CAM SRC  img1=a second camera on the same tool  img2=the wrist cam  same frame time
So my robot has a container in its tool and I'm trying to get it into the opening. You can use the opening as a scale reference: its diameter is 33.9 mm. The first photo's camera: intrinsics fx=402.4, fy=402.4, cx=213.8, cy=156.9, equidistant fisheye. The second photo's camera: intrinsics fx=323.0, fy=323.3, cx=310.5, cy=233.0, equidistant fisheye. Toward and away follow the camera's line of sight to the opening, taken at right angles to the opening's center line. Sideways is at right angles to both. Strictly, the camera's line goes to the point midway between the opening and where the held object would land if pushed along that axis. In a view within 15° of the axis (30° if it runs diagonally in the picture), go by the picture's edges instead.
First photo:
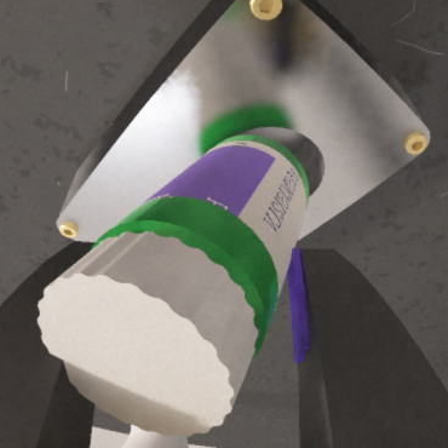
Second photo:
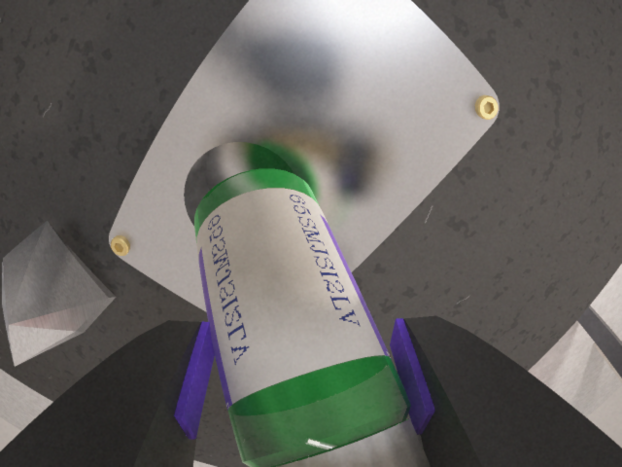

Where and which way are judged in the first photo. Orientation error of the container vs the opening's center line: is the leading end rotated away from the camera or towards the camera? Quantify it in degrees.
25° away

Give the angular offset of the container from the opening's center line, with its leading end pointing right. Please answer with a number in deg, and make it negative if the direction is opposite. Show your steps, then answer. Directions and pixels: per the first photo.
Leading end at (253, 188)
50 mm back along its center line: (183, 288)
If it were straight, that would be at (259, 360)
The difference has a component of 64.1 px left
At about 5.35 px/mm, that's 64.1 / 5.35 = 12.0 mm
Its tail end leans asin(12.0 / 50) = 14° that way, so its leading end points right
Answer: 14
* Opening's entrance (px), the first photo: (267, 173)
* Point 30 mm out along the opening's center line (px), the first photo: (274, 257)
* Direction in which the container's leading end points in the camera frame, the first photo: [0.32, -0.28, 0.91]
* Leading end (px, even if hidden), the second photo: (254, 212)
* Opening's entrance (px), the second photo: (241, 201)
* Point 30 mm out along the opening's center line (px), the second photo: (217, 259)
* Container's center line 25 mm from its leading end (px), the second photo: (279, 294)
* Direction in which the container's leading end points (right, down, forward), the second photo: [-0.32, -0.74, 0.59]
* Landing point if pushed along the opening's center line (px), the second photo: (257, 202)
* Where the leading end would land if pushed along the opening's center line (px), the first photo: (252, 172)

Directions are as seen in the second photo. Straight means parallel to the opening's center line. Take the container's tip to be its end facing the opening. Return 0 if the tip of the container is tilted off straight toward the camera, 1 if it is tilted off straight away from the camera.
0
